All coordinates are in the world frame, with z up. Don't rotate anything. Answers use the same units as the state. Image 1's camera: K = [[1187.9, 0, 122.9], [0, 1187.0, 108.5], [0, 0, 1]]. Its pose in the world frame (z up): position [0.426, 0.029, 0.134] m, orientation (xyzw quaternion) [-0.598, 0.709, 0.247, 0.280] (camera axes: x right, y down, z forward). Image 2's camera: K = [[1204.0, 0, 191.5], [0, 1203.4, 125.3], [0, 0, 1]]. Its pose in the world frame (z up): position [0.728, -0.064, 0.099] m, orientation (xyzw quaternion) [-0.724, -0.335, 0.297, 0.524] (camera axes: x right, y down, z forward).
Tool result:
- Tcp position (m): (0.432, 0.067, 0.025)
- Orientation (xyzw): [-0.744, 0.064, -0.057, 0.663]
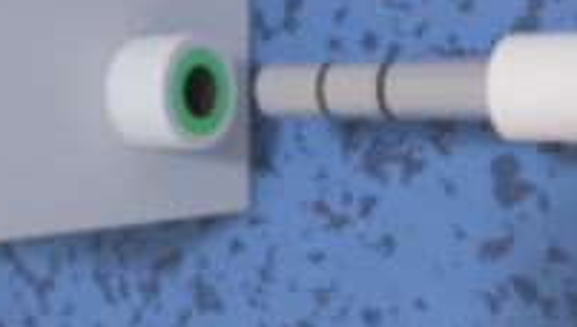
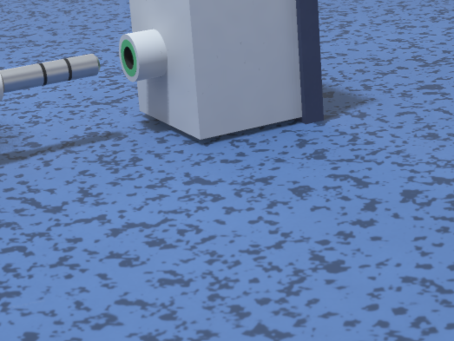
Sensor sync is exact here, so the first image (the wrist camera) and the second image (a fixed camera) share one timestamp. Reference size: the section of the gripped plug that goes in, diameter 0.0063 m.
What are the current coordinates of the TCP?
(0.432, 0.067, 0.025)
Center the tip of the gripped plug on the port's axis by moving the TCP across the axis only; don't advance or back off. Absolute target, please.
(0.432, 0.067, 0.025)
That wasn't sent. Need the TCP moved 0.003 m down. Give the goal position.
(0.432, 0.067, 0.022)
